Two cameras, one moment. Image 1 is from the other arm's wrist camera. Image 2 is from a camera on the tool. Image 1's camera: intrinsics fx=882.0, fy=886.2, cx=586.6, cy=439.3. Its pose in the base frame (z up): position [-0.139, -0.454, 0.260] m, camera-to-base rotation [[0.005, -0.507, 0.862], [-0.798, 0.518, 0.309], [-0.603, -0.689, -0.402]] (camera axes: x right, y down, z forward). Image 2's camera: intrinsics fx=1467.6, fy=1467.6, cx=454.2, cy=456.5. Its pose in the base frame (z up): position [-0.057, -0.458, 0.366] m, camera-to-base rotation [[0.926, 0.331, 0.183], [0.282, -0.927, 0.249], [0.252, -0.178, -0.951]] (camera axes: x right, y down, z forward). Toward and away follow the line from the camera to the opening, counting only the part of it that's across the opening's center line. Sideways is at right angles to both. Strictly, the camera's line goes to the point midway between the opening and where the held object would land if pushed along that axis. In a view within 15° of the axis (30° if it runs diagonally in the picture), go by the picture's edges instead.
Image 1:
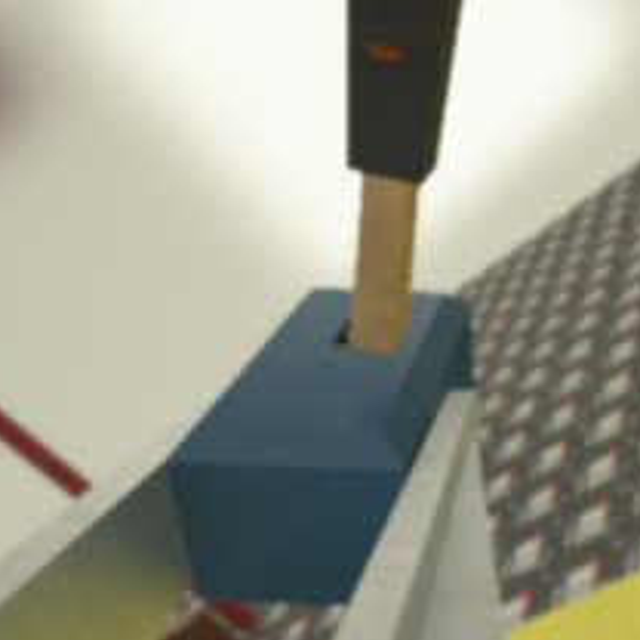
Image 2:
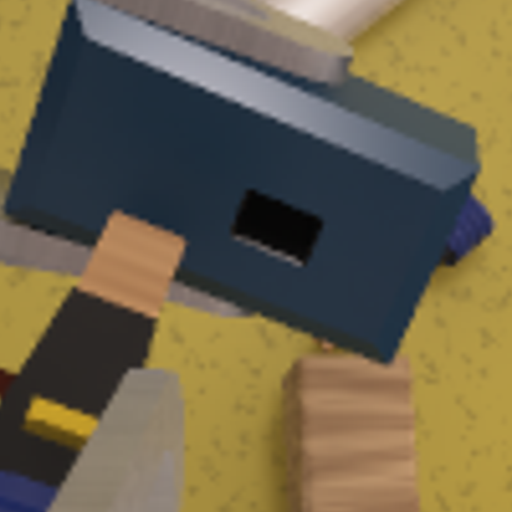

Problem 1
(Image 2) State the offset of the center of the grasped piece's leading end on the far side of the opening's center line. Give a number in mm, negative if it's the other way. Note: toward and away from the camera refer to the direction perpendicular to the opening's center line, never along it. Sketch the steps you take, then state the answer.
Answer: Image 2: tip at [144, 243], opening at [276, 227]
Image 1: tip at [378, 338], opening at [361, 331]
Let g be the gap along the axis, d the offset away from image 2's camera, and s the offset to the right in image 2
s ≈ -9.6 mm
In image 2 it looks 4.5 mm out along the axis: 0.31 g + 0.94 d + 0.12 s = 4.5
In image 1 it looks -0.8 mm out along the axis: 0.92 g - 0.13 d + 0.37 s = -0.8
Solving: g = 3.7 mm, d = 4.8 mm
Answer: 4.8

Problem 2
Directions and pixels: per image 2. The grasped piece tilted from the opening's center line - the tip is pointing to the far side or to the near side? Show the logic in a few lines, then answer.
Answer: If it were straight, the grasped piece would be seen about 20° from end-on
It's seen about 30° from end-on
Its rear end leans 30 - 20 = 10° to the far side, so its tip points to the near side
Answer: Near side

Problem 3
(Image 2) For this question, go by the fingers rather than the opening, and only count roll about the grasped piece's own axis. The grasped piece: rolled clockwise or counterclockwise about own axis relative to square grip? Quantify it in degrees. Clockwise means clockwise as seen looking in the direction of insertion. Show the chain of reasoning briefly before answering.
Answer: Across its tip, its midline runs from [107, 228] to [180, 257]
Square in the fingers, that would run from [106, 241] to [182, 244]
So it's rolled about 22° clockwise
Answer: 22 deg clockwise

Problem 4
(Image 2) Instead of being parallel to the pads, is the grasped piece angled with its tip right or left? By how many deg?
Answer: 2 deg right
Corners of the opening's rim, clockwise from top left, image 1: [350, 318], [389, 319], [373, 345], [333, 343]
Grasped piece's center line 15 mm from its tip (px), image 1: [392, 174]
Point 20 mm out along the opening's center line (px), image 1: [339, 130]
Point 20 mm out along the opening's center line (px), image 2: [252, 308]
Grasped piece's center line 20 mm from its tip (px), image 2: [89, 368]
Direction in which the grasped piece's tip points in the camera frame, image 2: [0.03, -0.58, 0.82]
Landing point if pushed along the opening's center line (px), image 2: [151, 229]
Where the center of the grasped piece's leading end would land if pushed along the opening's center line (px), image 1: [382, 374]
